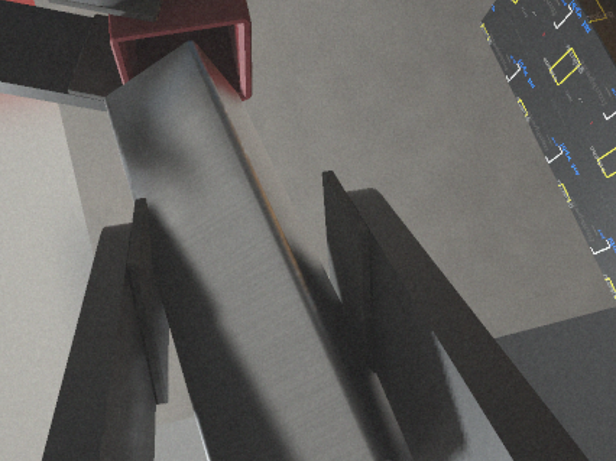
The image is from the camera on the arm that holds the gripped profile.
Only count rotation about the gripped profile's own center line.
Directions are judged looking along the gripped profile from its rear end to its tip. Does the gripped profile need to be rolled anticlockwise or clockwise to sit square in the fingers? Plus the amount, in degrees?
clockwise, 24°
